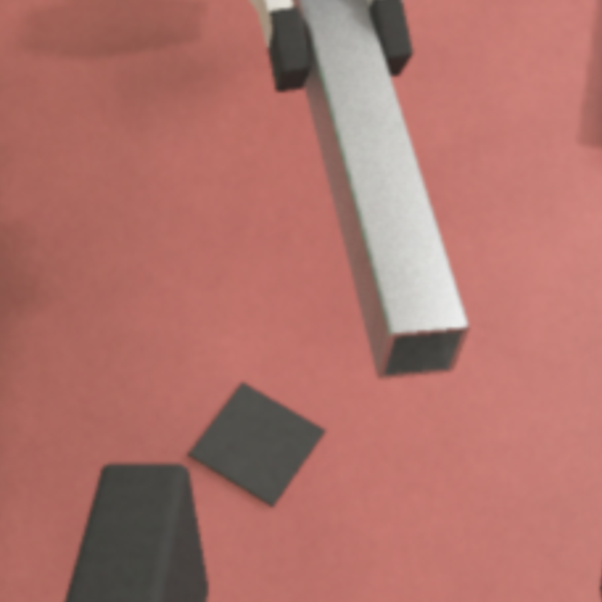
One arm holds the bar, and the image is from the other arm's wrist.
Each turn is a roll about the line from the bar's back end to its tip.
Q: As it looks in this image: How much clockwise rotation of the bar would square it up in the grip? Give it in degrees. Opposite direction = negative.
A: -6
